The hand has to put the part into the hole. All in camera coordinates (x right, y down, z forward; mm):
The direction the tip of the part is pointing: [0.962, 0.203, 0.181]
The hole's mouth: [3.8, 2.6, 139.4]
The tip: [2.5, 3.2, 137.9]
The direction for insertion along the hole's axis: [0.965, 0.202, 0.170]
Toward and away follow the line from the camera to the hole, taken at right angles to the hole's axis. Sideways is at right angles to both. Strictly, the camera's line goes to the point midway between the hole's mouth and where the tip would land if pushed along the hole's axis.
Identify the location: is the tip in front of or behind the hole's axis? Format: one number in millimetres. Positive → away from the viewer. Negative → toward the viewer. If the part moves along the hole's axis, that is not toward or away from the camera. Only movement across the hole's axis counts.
-1.2
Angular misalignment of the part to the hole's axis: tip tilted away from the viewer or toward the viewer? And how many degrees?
away, 1°
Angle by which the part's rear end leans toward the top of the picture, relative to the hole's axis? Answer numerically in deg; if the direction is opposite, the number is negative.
0
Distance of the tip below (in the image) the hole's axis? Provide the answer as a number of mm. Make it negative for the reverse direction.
0.9
